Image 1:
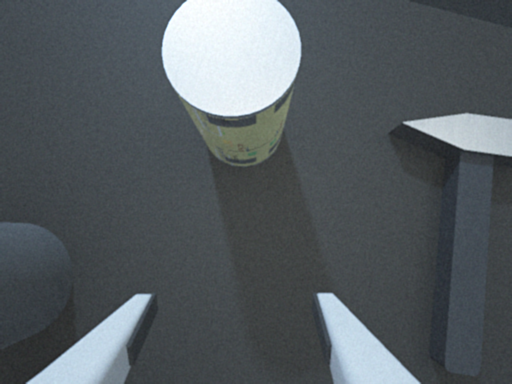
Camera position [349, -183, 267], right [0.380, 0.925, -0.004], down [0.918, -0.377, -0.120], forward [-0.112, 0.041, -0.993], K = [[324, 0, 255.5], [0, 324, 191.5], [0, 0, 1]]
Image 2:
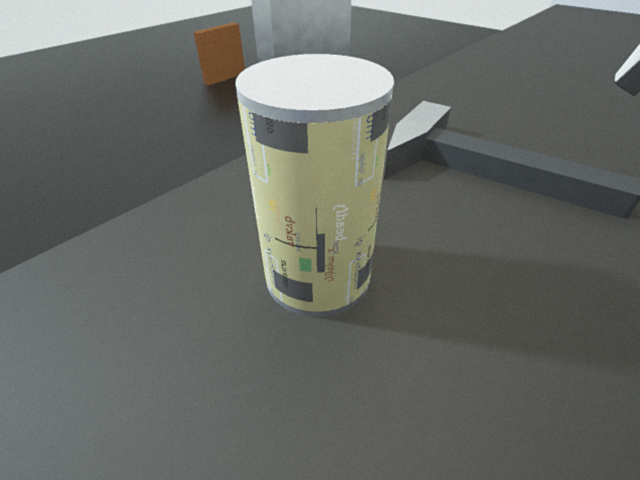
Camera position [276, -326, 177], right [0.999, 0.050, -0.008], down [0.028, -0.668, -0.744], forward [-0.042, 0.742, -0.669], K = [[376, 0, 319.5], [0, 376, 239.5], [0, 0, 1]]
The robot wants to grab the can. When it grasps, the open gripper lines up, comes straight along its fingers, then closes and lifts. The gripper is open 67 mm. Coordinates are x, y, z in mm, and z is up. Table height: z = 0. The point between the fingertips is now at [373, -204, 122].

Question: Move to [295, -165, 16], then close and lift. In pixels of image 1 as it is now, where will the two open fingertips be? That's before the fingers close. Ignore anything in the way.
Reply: [209, 158] and [294, 157]

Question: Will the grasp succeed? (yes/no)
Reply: no

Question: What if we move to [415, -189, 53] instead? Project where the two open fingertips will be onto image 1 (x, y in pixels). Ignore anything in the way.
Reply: [235, 332] and [341, 331]

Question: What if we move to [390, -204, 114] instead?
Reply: [175, 332] and [323, 331]

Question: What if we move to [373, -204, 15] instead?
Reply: [200, 271] and [288, 270]

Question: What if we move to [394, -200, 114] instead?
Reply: [185, 337] and [334, 336]

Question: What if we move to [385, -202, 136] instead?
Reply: [160, 336] and [334, 335]

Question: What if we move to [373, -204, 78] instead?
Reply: [180, 285] and [298, 284]

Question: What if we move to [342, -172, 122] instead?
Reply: [200, 207] and [350, 206]
